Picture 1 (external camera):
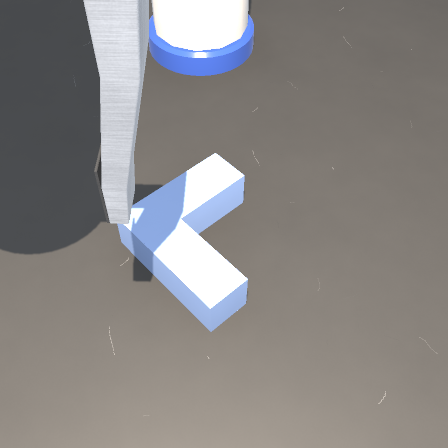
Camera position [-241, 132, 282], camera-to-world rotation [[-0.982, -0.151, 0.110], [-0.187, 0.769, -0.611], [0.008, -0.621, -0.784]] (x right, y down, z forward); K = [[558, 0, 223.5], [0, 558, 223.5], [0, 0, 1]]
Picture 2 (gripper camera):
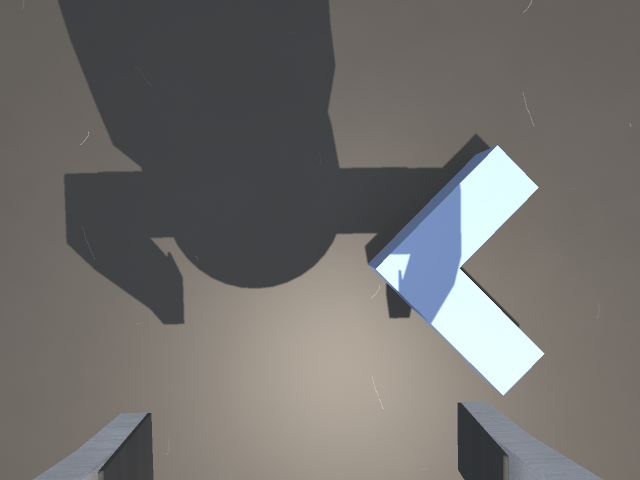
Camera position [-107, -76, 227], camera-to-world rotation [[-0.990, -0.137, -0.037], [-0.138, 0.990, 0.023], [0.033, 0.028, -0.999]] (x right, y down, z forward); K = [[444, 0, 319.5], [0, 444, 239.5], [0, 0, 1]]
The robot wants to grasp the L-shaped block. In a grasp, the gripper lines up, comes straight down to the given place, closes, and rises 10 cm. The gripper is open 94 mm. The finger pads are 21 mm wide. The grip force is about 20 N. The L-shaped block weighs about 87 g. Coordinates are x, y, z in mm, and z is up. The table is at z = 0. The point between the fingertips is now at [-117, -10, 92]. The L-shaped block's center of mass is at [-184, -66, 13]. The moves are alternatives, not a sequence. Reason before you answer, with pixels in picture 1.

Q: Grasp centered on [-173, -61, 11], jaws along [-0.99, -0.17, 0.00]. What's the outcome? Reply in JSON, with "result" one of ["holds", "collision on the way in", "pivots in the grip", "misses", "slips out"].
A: Open fingertips: [92, 239] and [247, 242]
Their height above the table: 11 mm
Way in: clear.
The fingers overlap it by 15 mm from their tips.
Width at the pads: 52 mm
Once gripped, the pads press on it about 20° from head-on.
Weight: about 87 g
Center of mass: [187, 234], 16 mm horizontally from the middle of where it's gripped
The pads can hold that.
Answer: {"result": "holds"}

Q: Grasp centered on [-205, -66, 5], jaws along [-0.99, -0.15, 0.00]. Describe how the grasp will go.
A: Open fingertips: [146, 245] and [300, 251]
Their height above the table: 5 mm
Way in: a finger hits the L-shaped block at [139, 238].
Answer: A finger hits the L-shaped block on the way in.
